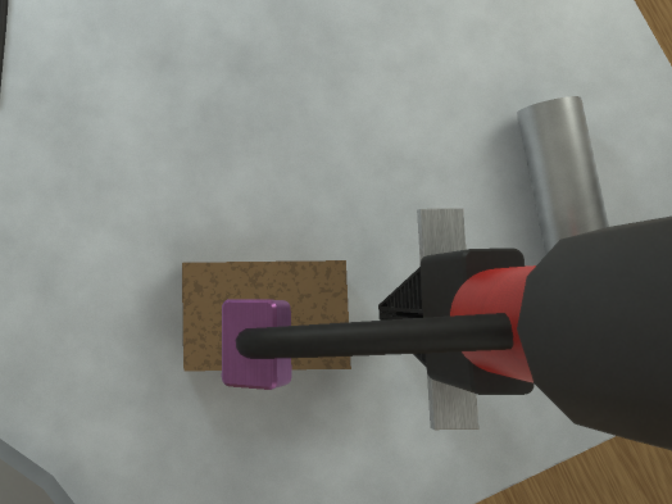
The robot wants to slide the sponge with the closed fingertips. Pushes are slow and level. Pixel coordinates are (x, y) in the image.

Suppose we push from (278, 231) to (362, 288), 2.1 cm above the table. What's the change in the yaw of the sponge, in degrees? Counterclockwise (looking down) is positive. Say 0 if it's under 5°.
-17
